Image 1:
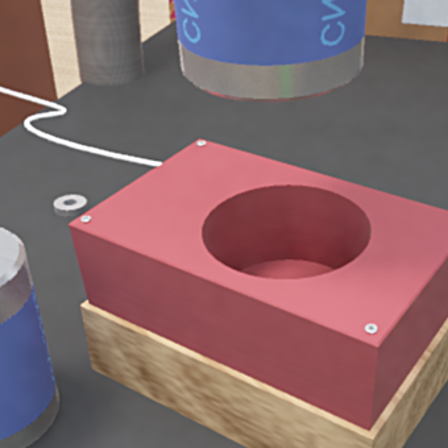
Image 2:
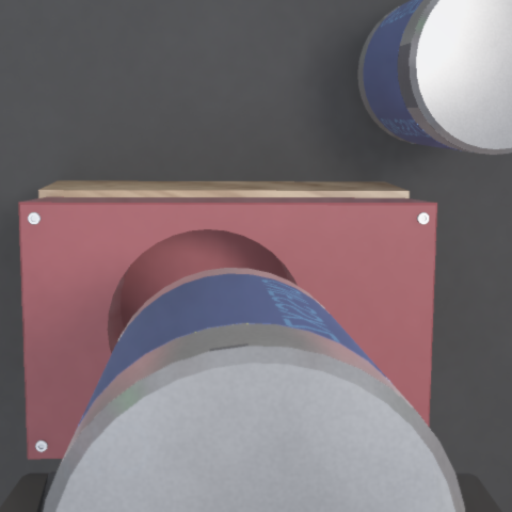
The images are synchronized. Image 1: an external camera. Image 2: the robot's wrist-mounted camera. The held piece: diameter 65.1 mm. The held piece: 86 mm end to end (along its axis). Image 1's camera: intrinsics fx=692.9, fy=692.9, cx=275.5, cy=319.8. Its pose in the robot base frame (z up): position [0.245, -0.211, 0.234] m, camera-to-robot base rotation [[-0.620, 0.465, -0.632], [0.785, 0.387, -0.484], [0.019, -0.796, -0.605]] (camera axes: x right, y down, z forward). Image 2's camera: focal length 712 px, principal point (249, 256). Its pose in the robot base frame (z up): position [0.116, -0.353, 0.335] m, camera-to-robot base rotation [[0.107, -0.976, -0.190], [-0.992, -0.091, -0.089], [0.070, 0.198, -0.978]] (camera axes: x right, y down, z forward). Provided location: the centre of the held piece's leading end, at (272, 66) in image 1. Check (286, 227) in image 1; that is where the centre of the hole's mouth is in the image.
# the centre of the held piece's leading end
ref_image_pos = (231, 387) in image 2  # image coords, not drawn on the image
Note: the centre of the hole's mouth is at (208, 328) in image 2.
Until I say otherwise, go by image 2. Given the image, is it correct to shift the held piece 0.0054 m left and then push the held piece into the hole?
Yes. It's already straight, so go ahead.
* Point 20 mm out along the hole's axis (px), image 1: (285, 185)
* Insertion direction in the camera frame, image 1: [0.02, 0.76, 0.65]
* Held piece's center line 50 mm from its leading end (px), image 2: (243, 464)
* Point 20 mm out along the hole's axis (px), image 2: (208, 342)
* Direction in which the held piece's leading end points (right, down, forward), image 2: [-0.07, -0.12, 0.99]
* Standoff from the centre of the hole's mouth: 0.0669 m
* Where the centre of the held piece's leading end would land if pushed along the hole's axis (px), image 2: (223, 330)
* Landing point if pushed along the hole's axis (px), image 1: (276, 223)
